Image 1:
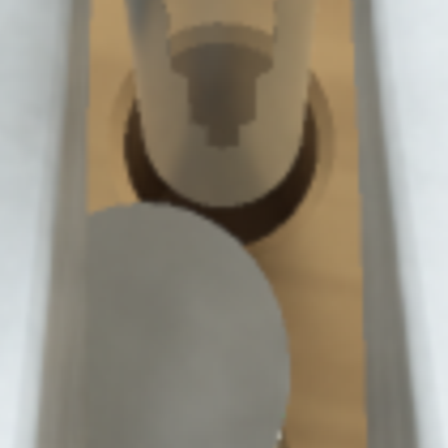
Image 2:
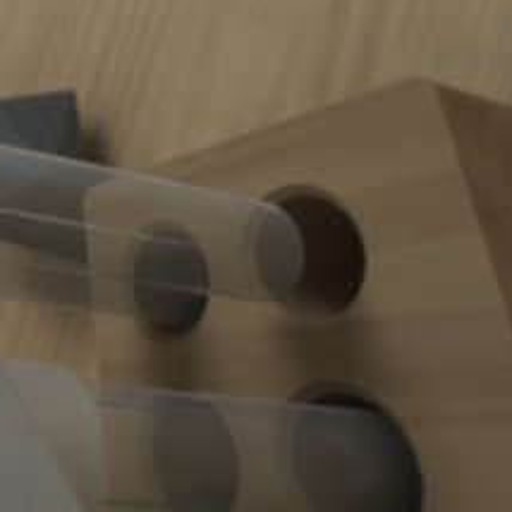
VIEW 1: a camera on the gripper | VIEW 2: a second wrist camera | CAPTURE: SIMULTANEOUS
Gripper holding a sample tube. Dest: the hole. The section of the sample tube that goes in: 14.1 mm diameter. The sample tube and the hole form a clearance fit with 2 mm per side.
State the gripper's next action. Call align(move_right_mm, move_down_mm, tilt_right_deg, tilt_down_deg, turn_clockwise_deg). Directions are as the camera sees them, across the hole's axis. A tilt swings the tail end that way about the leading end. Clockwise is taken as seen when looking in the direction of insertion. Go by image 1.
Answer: align(-0.1, -0.8, 0, 0, 0)
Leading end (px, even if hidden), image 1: (222, 123)
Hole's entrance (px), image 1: (221, 137)
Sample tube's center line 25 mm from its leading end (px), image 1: (221, 29)
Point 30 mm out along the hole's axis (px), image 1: (220, 30)
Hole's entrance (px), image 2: (299, 254)
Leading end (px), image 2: (264, 252)
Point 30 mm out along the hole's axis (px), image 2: (141, 224)
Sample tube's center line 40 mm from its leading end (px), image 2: (35, 209)
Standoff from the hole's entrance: 0.0077 m
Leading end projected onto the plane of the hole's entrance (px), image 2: (302, 259)
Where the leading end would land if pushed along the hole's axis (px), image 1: (222, 147)
